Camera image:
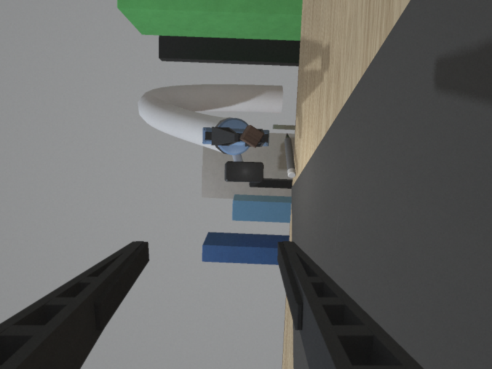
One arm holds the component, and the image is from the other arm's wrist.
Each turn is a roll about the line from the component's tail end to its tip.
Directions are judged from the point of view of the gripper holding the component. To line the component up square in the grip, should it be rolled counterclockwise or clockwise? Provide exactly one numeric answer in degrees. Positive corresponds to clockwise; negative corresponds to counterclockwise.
29.6
